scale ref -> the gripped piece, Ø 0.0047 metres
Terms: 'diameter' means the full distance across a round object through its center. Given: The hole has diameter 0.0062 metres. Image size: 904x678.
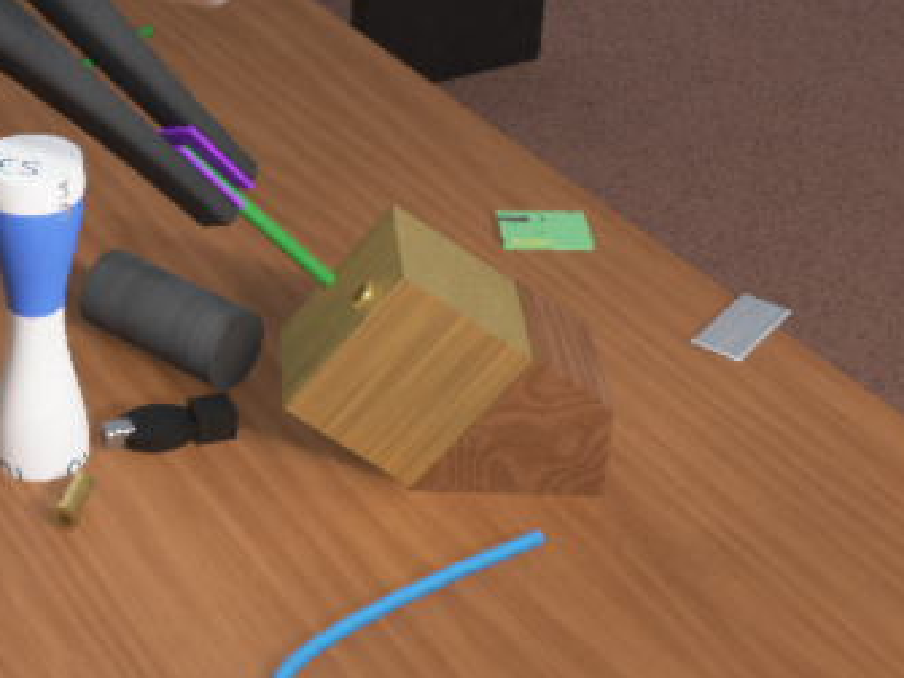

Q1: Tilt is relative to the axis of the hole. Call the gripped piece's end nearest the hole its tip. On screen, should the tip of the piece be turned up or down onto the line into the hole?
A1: up
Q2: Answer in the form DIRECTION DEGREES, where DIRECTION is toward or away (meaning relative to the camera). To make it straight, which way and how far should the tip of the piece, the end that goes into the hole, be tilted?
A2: toward 9
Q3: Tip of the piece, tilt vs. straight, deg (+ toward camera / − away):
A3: -9°
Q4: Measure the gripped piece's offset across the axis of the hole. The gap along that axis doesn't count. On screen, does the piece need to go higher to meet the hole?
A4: Yes
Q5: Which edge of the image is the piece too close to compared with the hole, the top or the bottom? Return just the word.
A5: bottom
